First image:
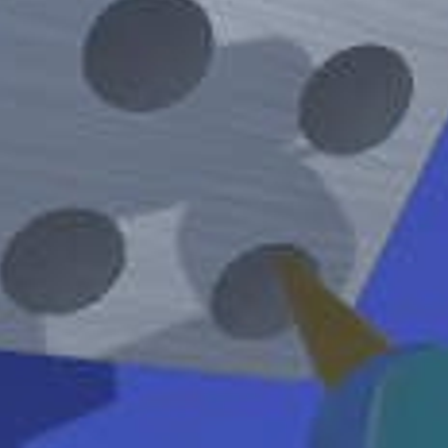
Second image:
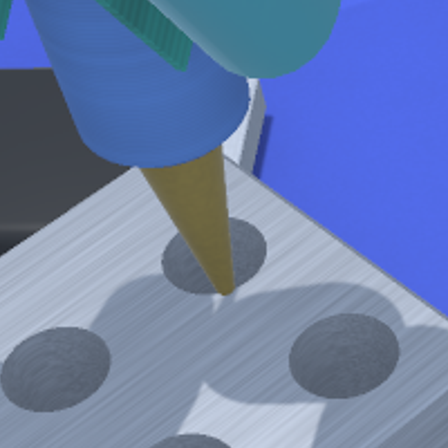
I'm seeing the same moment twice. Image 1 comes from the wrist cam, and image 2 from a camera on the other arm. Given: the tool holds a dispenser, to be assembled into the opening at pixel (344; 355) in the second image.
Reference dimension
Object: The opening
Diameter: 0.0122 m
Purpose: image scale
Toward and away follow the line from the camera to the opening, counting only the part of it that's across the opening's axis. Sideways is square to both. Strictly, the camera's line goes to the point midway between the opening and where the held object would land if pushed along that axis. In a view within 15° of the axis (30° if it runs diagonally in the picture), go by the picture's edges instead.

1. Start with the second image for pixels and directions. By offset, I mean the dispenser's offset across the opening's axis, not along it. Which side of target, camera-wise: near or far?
Far.
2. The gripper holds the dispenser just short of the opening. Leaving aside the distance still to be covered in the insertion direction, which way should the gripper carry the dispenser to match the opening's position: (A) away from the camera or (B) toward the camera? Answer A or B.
B
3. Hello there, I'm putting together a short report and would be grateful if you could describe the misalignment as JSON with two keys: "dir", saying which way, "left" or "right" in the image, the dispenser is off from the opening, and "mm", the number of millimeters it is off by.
{"dir": "left", "mm": 10.0}
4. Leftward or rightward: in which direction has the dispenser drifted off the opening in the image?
Leftward
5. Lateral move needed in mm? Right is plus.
10.0 mm
